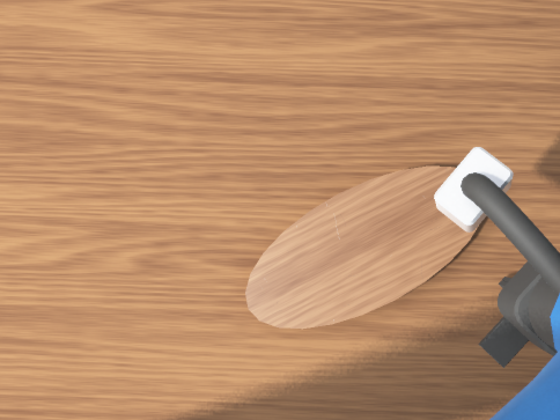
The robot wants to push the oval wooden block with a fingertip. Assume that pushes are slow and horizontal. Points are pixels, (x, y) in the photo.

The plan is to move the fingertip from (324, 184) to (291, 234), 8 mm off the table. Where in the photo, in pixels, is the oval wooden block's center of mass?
(366, 246)

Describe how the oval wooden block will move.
It slides, and turns counterclockwise by about 10° (seen from above).
